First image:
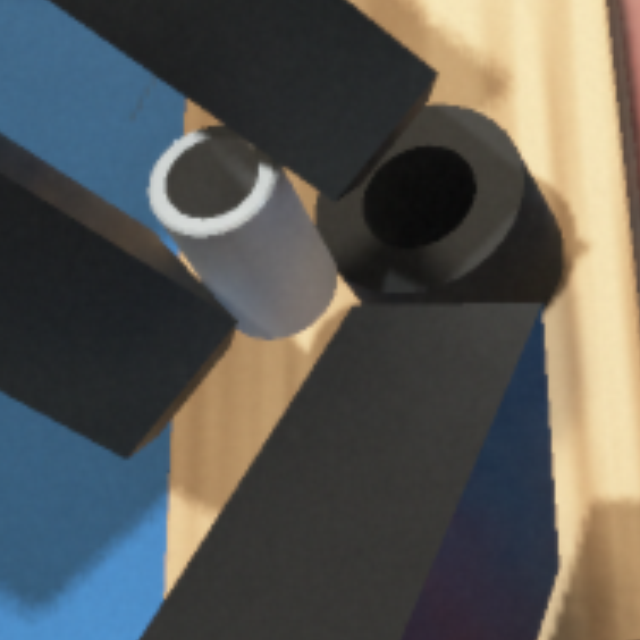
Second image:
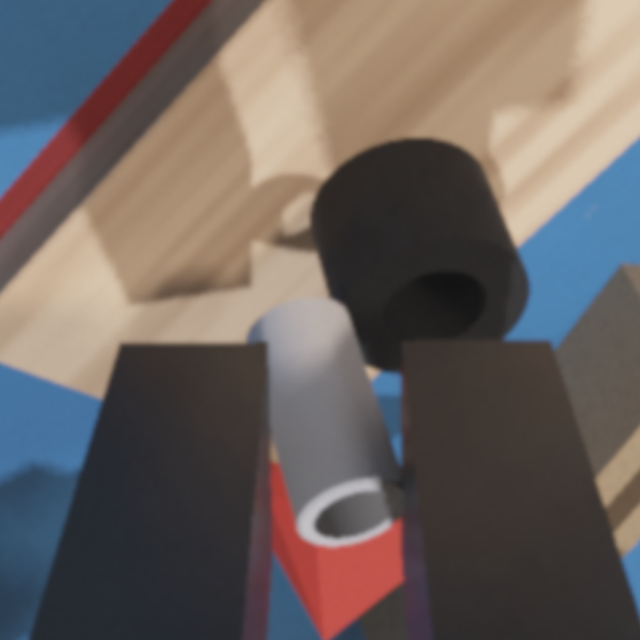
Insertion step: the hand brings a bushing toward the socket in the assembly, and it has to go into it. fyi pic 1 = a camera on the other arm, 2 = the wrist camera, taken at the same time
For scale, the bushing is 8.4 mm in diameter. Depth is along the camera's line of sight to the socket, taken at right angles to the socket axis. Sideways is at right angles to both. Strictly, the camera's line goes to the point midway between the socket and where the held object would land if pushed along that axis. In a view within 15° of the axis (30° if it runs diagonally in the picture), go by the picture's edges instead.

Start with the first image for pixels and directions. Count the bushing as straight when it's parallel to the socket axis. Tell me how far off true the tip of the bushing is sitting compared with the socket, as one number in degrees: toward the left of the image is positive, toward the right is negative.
4°

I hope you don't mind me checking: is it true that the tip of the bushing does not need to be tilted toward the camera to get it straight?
No

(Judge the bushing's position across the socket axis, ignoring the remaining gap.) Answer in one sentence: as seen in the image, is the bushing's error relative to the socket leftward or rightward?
Its error is leftward.

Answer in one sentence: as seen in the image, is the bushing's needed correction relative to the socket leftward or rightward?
Its needed correction is rightward.

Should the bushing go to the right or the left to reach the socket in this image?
The right
